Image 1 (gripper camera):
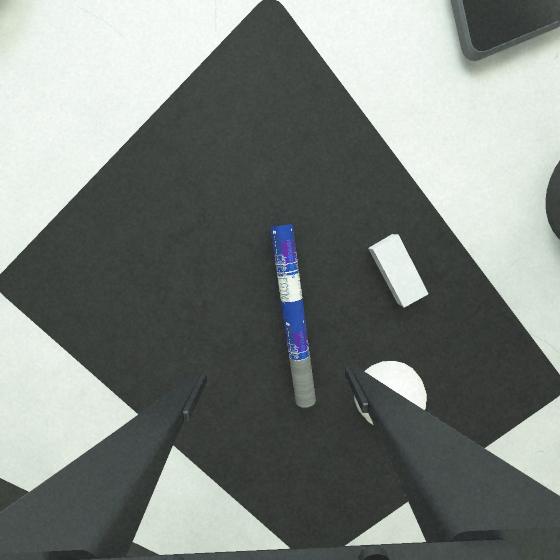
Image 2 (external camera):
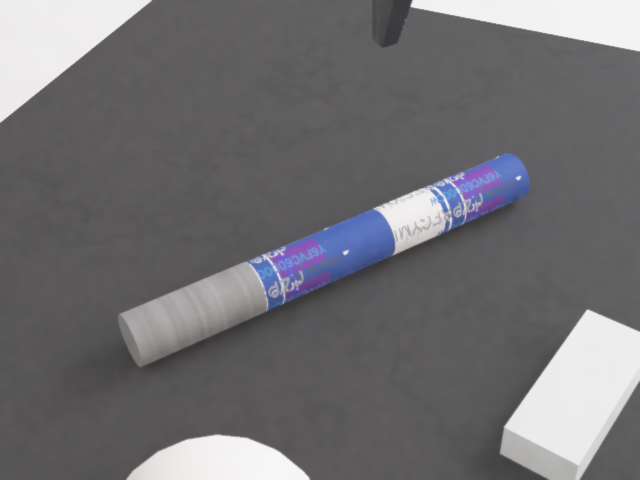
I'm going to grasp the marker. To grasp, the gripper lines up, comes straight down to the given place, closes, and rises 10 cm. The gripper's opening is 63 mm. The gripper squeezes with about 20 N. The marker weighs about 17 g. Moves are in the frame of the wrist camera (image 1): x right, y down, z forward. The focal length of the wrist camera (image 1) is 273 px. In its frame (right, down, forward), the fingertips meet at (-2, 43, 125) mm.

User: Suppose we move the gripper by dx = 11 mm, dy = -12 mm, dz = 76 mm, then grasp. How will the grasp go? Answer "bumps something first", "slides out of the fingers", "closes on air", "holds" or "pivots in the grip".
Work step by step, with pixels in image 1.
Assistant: Open fingertips: (249, 323) and (334, 320)
Their height above the table: 14 mm
Way in: clear.
The fingers overlap it by 2 mm from their tips.
They meet a corner or a slope.
That's too steep for friction to hold.
Answer: slides out of the fingers
